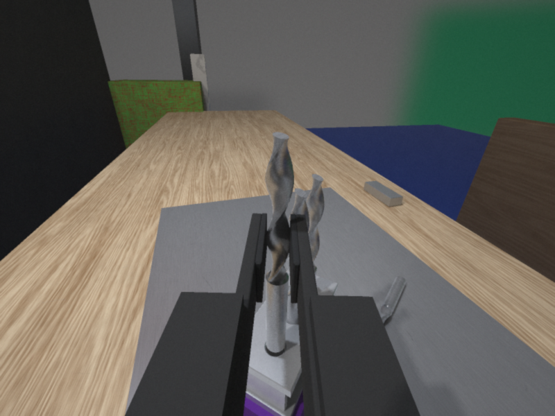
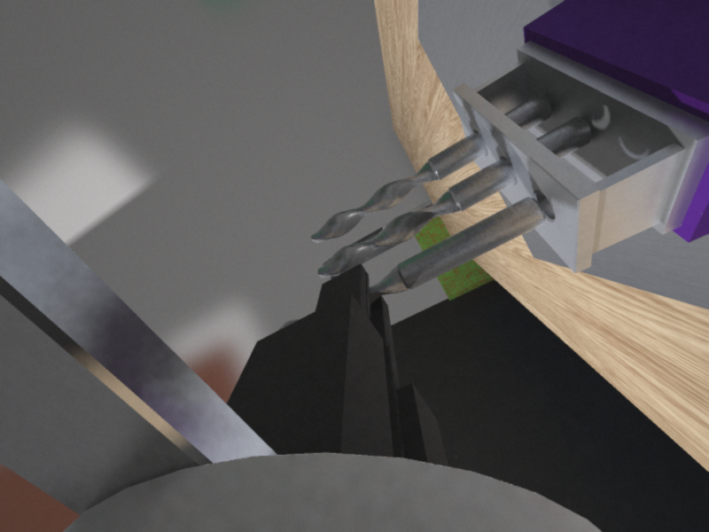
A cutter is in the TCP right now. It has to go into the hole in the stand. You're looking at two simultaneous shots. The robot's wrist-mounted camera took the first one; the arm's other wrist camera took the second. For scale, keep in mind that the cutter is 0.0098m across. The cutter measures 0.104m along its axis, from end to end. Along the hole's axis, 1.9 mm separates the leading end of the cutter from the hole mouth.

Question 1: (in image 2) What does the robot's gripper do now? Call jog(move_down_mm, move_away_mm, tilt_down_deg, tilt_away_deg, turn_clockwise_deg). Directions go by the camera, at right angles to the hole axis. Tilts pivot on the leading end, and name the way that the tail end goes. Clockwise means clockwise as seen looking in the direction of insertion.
jog(0.0, 0.1, 0, 0, 0)
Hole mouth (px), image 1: (275, 346)
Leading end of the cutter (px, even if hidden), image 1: (275, 344)
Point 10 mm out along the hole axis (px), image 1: (275, 333)
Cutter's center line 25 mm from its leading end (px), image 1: (276, 310)
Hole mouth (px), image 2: (543, 206)
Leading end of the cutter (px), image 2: (537, 209)
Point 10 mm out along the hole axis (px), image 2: (512, 222)
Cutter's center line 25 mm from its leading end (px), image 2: (461, 247)
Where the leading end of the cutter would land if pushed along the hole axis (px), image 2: (543, 206)
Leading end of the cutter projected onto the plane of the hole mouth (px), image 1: (275, 346)
